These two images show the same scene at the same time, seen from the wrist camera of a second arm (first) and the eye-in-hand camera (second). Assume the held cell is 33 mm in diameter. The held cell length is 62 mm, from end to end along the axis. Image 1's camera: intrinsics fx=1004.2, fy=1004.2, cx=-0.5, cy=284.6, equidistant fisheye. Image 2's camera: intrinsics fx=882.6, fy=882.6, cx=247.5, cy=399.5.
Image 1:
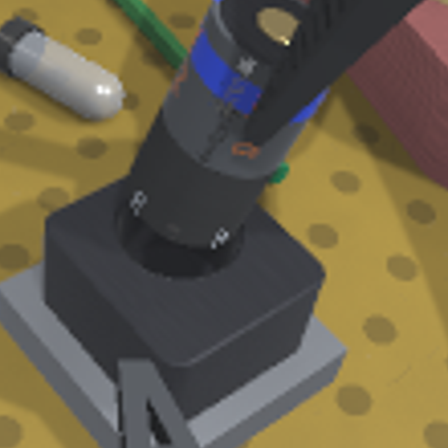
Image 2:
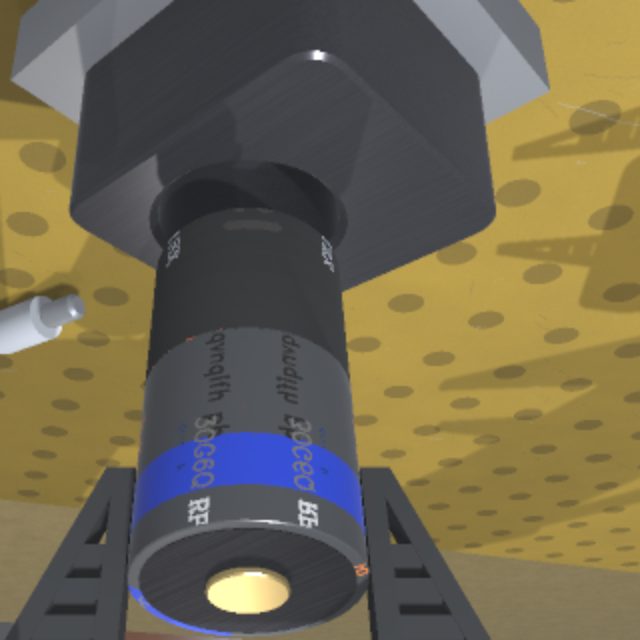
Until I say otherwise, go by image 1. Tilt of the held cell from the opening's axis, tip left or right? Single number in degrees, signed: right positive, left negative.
-15

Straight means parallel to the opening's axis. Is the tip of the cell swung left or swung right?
It's swung left.

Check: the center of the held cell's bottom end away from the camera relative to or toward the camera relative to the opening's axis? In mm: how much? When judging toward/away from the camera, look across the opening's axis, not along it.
0.0 mm
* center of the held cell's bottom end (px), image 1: (184, 198)
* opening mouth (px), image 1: (179, 227)
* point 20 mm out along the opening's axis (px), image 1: (187, 176)
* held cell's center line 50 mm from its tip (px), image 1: (261, 63)
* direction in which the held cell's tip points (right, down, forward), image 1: [-0.23, 0.57, 0.79]
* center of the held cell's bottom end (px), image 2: (247, 279)
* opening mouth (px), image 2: (248, 225)
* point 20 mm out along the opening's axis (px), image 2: (247, 319)
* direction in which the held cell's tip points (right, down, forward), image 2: [0.00, -0.77, 0.64]
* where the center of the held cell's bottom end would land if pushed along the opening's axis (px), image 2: (248, 225)
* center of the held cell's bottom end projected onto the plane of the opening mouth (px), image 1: (179, 228)
